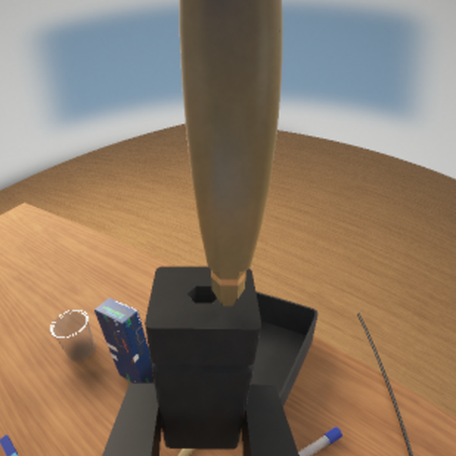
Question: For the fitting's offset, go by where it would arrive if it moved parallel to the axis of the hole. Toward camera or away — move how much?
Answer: 3.3 mm away from the camera.

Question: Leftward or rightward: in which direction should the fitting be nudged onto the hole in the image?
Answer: Leftward

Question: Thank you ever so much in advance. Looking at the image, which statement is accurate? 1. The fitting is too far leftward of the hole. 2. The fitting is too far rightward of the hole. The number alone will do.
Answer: 2

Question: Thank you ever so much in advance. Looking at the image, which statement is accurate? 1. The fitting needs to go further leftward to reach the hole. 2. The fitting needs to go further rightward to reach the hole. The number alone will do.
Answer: 1

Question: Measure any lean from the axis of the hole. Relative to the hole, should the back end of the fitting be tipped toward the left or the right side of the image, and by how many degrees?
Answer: Toward the right side, 1.7 degrees
